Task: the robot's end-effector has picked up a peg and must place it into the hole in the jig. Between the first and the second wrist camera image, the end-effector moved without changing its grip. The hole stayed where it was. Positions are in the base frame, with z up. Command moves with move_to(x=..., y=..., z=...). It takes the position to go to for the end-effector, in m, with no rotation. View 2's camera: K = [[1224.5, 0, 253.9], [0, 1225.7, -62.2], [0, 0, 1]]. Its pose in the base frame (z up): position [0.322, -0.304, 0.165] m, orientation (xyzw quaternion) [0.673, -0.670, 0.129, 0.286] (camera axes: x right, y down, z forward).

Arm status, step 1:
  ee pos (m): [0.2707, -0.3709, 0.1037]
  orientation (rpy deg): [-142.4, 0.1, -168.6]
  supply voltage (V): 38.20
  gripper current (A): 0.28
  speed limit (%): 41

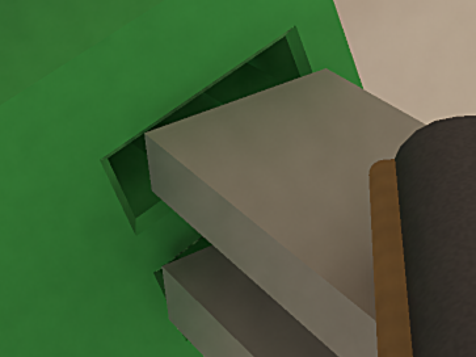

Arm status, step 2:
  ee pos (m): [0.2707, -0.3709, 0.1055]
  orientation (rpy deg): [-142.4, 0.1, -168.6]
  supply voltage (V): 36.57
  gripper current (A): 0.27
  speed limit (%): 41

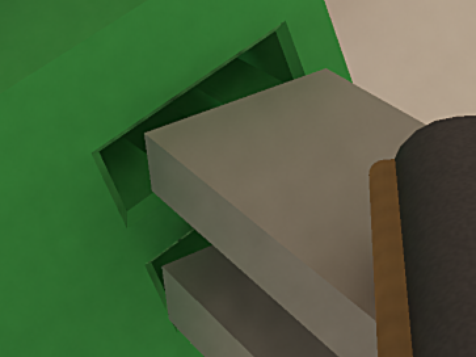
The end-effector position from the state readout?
[0.2707, -0.3709, 0.1055]
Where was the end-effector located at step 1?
[0.2707, -0.3709, 0.1037]
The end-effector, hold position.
move_to(x=0.2707, y=-0.3709, z=0.1055)
